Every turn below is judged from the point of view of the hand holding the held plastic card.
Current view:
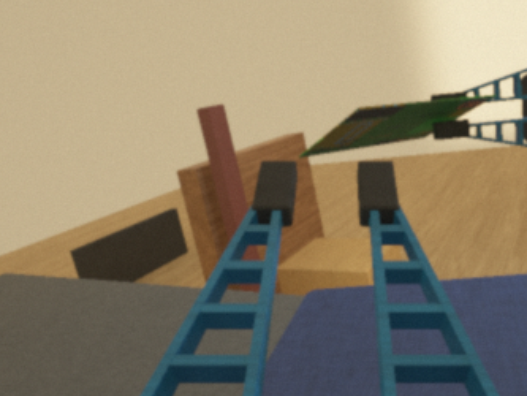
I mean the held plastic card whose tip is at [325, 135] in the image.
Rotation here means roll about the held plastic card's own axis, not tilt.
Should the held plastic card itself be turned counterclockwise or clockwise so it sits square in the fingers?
counterclockwise
